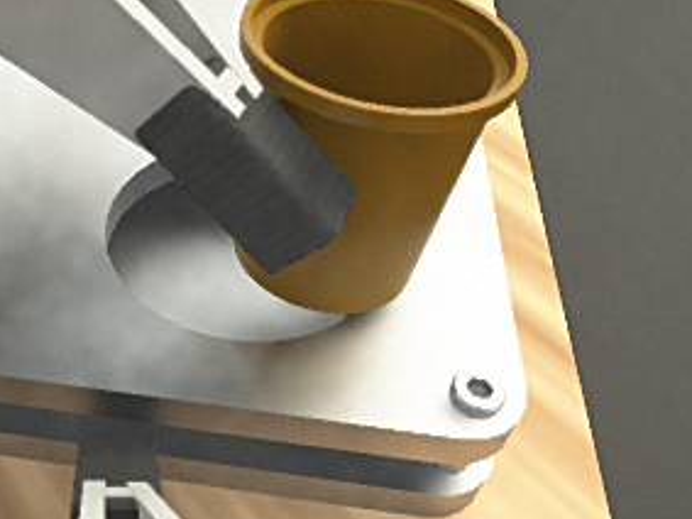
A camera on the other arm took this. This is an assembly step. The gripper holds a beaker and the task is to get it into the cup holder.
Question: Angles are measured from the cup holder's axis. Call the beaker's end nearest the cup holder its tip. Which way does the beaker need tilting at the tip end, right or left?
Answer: Right

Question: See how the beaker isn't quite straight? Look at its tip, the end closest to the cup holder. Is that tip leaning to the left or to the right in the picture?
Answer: Left

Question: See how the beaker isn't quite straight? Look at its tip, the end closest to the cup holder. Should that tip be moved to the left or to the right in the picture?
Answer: Right

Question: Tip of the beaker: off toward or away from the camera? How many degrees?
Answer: Toward, 4°

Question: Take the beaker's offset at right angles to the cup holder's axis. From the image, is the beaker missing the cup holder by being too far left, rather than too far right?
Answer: No

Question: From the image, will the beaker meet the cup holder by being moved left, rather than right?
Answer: Yes

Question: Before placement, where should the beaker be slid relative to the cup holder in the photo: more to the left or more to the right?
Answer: It should be slid more to the left.

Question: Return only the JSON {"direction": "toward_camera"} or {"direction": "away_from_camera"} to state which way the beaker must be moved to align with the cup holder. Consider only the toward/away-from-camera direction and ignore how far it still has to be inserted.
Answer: {"direction": "away_from_camera"}

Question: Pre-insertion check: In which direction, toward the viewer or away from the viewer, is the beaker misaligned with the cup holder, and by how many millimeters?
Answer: Toward the viewer, 2.0 mm

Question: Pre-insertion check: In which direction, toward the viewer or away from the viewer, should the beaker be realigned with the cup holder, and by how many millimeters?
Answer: Away from the viewer, 2.0 mm
